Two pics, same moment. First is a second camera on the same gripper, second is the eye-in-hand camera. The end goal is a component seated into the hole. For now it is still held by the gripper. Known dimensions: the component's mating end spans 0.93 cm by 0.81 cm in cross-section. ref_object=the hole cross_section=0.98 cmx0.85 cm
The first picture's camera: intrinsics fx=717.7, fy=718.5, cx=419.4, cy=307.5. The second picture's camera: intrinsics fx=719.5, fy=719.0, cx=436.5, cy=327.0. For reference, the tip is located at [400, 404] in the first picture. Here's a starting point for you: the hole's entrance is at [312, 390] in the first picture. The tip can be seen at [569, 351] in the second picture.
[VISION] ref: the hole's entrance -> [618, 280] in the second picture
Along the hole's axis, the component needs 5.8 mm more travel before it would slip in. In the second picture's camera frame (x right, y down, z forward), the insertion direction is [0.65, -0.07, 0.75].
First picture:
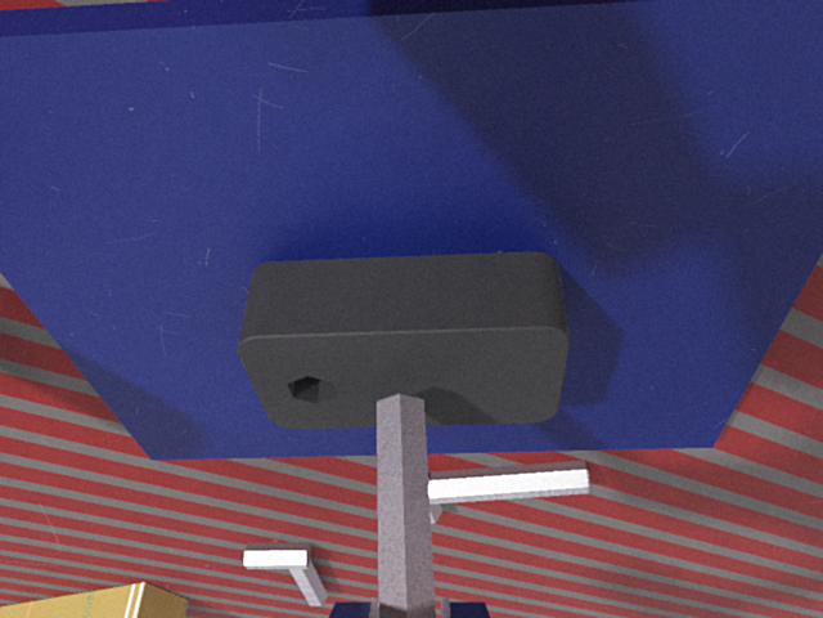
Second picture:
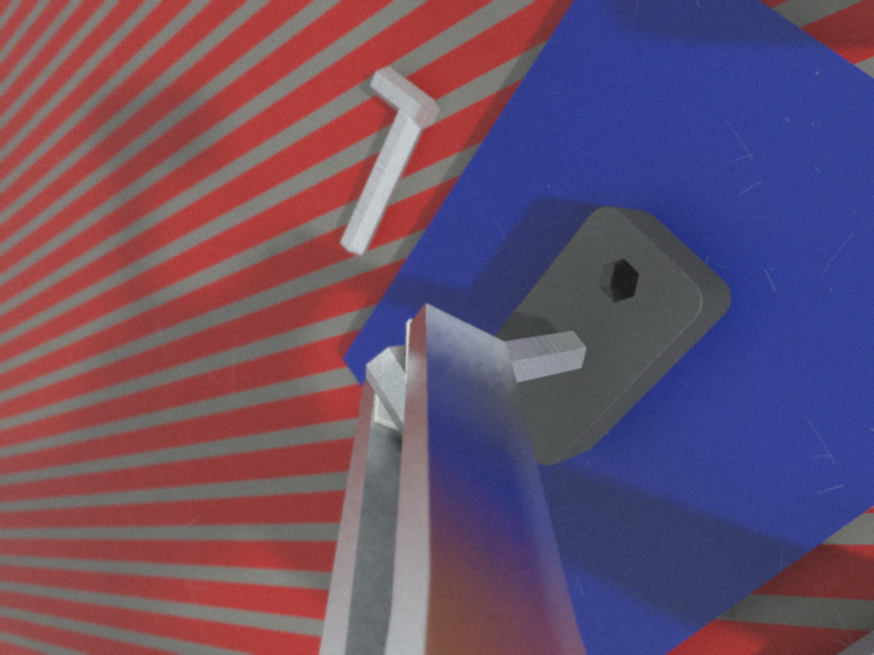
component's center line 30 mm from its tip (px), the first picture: [406, 582]
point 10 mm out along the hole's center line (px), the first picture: [307, 439]
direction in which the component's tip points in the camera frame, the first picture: [-0.04, -0.80, 0.59]
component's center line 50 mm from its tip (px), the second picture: [400, 383]
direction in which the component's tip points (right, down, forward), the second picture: [0.69, -0.08, 0.72]
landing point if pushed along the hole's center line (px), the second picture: [583, 348]
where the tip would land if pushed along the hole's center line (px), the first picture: [401, 375]
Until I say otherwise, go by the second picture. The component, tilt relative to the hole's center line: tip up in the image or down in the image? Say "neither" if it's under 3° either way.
neither
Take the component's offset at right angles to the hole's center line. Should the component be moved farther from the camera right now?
No
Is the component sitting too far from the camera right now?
Yes
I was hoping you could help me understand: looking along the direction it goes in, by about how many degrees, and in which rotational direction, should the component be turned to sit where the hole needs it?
3° counterclockwise
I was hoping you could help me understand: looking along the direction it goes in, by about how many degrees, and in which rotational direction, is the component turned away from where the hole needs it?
3° clockwise
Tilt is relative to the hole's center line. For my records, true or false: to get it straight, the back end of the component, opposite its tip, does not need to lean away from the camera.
True
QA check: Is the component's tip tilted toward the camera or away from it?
The tip is tilted 3° toward the camera.
